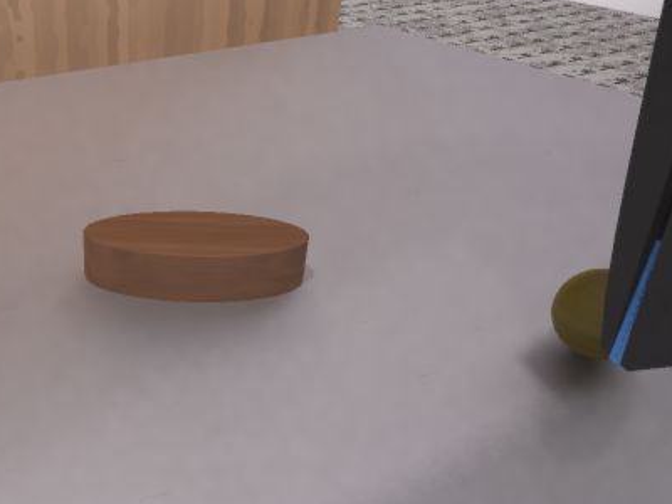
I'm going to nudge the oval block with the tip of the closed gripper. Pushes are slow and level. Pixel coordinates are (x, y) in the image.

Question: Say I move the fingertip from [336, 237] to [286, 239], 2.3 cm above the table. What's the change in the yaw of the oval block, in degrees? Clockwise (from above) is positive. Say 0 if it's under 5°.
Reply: 0
